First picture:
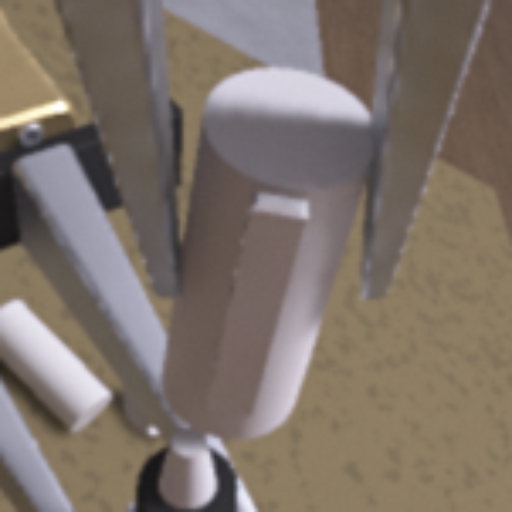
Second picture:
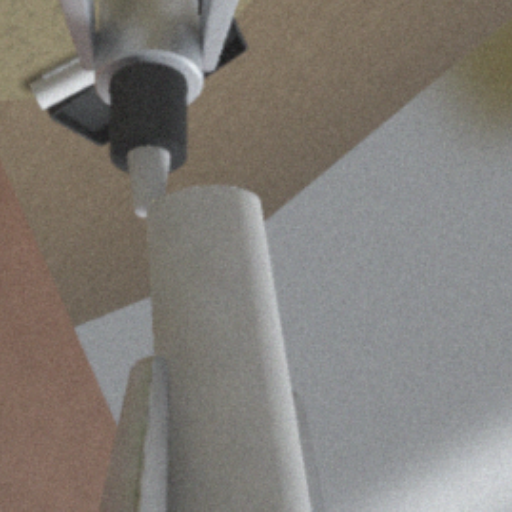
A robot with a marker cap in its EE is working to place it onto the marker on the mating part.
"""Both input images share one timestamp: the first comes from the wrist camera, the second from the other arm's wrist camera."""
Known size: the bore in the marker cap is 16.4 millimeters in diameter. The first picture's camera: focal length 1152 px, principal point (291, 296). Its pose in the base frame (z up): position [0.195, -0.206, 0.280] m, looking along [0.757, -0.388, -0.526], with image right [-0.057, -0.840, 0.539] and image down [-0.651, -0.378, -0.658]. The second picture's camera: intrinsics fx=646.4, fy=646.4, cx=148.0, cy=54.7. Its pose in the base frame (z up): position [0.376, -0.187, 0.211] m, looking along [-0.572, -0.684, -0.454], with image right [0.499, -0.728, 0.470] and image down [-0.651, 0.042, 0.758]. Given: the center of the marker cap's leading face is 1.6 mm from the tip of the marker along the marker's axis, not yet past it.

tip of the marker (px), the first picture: (189, 441)
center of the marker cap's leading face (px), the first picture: (229, 383)
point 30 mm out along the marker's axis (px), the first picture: (194, 289)
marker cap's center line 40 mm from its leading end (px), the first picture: (279, 173)
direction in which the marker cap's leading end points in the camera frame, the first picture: [-0.18, 0.63, 0.76]
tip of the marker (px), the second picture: (148, 211)
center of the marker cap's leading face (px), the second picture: (202, 207)
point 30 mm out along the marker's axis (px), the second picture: (148, 410)
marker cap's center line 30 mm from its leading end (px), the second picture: (226, 418)
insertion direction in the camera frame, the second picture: [0.00, -0.77, 0.63]
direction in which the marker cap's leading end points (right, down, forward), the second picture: [-0.06, -0.82, 0.57]
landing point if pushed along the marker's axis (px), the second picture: (202, 198)
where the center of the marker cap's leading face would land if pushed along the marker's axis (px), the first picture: (228, 390)

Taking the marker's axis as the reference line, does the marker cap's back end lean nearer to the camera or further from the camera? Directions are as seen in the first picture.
nearer

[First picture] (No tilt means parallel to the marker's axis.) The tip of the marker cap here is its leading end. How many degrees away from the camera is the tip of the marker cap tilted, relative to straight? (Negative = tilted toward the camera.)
1.9°

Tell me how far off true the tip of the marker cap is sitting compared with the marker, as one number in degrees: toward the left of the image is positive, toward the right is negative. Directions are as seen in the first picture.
5.2°

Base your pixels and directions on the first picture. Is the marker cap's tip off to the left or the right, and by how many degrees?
The left, 5.2°

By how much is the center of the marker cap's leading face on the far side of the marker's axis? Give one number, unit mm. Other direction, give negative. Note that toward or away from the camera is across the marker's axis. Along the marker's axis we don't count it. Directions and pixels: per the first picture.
8.7
